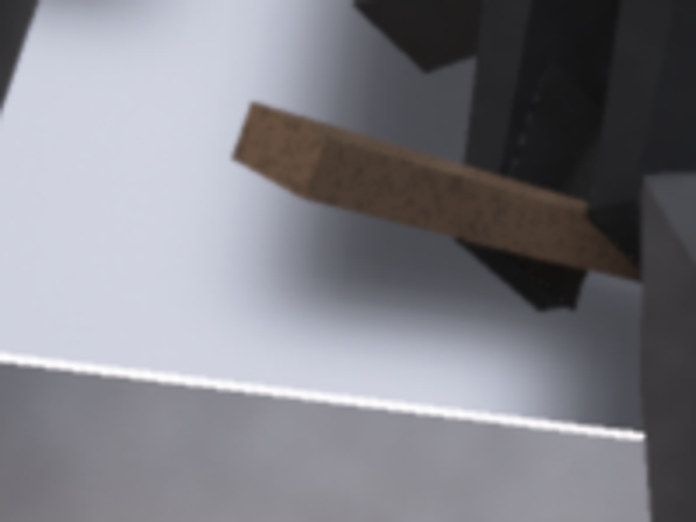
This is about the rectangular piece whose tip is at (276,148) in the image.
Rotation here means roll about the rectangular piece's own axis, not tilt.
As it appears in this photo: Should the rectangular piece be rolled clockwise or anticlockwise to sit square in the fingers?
Anticlockwise
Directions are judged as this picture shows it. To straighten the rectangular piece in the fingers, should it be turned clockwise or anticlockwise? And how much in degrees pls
Anticlockwise, 28.2°
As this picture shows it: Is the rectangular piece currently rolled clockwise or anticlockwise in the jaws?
Clockwise
